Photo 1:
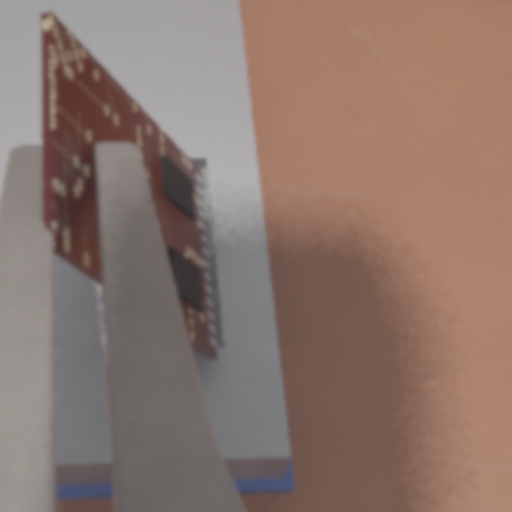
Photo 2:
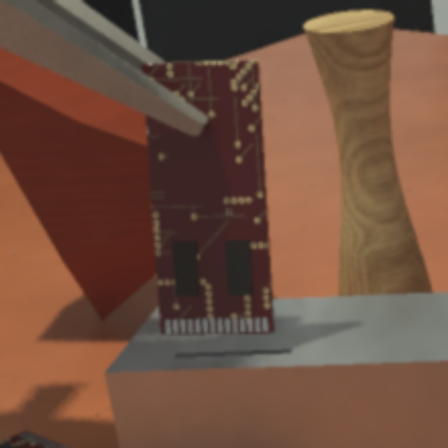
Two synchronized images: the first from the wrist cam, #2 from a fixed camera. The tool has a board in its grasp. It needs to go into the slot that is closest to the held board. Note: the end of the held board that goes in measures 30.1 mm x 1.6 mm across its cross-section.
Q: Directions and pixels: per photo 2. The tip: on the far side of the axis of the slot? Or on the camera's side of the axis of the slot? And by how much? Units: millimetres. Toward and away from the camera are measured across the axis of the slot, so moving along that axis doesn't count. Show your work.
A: Photo 2: tip at [217, 334], slot at [233, 353]
Photo 1: tip at [205, 262], slot at [206, 249]
Let g be the gap along the axis, d the offset away from photo 2's camera, and s the offset to the right in photo 2
s ≈ -3.1 mm
In photo 2 it looks 5.5 mm out along the axis: 0.94 g + 0.35 d = 5.5
In photo 1 it looks -0.2 mm across the axis (right is positive): -0.93 d - 0.37 s = -0.2
Solving: g = 5.3 mm, d = 1.4 mm
Final answer: far side, 1.4 mm
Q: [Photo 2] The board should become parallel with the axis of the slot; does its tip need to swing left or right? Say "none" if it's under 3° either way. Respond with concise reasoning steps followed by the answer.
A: Tip at [217, 334]
50 mm back along its center line: [204, 137]
If it were straight, that would be at [184, 145]
The difference has a component of 21.7 px right
At about 4.01 px/mm, that's 21.7 / 4.01 = 5.4 mm
Its tail end leans asin(5.4 / 50) = 6° that way, so its tip points left
Final answer: right
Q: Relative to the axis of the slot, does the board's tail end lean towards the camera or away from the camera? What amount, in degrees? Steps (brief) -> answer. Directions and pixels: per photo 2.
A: If it were straight, the board would be seen about 70° from end-on
It's seen about 85° from end-on
Its tail end leans 85 - 70 = 15° away from the camera, so its tip points towards the camera
Final answer: away, 15°
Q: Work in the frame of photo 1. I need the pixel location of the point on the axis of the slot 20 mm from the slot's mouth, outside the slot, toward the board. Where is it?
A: [205, 215]
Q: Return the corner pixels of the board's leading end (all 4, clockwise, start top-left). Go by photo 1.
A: [193, 172], [202, 171], [218, 359], [208, 360]
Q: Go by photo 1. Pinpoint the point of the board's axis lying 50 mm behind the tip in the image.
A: [99, 167]
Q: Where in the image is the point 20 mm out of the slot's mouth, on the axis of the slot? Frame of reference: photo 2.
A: [220, 280]
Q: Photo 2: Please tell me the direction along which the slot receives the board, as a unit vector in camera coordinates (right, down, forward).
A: [0.08, 0.88, 0.47]
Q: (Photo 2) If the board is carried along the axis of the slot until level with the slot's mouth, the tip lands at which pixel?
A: [221, 353]
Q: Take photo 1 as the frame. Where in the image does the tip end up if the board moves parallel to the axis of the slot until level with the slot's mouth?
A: [205, 270]
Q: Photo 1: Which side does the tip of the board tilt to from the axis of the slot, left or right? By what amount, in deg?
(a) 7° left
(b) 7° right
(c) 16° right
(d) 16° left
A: c
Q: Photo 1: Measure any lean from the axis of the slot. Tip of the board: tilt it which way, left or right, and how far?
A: 16° to the left
